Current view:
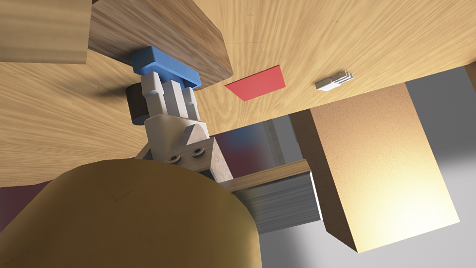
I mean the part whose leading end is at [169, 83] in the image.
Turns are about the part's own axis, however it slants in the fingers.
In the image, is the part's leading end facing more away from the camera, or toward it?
Away
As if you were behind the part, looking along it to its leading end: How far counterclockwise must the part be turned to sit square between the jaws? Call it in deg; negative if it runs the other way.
-10
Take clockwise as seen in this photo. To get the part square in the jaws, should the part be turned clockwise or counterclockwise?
Clockwise
